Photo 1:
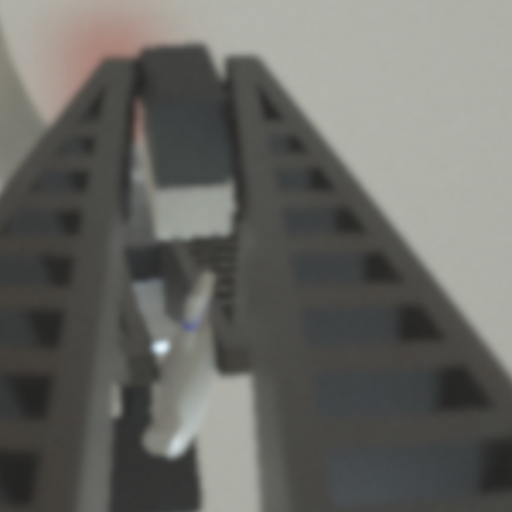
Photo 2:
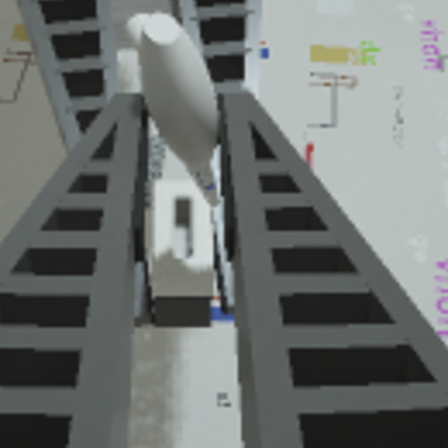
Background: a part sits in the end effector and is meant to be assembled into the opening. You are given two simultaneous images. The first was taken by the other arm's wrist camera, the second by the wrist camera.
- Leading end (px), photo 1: [201, 284]
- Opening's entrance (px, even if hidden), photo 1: [184, 202]
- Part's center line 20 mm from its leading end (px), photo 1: [184, 378]
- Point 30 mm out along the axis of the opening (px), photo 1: [185, 345]
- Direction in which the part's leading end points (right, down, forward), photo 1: [0.14, -0.96, -0.26]
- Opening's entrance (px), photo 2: [182, 226]
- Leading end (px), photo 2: [202, 185]
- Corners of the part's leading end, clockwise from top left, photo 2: [184, 166], [193, 162], [220, 204], [211, 208]
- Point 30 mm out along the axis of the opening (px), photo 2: [182, 131]
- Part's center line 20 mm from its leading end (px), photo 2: [181, 103]
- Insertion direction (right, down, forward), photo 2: [-0.02, 0.61, 0.79]
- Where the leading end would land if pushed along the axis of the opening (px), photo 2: [200, 241]
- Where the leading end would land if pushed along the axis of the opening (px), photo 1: [201, 190]

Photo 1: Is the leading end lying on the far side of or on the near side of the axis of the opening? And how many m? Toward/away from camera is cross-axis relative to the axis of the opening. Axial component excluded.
Far side, 0.0038 m

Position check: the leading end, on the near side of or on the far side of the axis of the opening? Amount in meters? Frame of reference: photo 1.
Far side, 0.0038 m

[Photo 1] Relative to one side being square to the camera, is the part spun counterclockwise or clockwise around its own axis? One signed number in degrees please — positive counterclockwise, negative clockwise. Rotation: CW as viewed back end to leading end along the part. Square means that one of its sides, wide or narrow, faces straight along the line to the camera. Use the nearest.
11

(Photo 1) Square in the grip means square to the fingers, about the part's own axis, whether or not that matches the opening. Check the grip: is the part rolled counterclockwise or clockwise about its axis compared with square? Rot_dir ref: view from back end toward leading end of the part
Counterclockwise

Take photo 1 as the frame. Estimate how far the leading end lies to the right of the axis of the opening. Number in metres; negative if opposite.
0.0028

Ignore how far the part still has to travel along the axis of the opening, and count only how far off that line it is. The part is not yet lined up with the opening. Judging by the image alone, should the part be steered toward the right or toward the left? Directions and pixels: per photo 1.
Toward the left

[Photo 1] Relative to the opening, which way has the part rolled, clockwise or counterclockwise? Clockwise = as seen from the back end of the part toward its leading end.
Counterclockwise

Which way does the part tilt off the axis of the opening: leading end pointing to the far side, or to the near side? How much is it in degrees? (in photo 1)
Far side, 8°

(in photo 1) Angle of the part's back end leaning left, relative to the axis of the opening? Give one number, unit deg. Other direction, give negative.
9

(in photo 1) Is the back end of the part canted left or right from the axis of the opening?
Left

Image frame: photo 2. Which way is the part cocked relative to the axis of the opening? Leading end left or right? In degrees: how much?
Right, 10°

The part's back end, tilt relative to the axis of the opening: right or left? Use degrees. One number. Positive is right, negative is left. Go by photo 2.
-10

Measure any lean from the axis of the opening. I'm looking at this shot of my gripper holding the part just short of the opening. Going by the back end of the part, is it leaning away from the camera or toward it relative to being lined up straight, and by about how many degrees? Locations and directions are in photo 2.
Away from the camera, 7°

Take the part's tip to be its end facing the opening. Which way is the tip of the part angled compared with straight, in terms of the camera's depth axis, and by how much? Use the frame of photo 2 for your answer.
Toward the camera, 7°
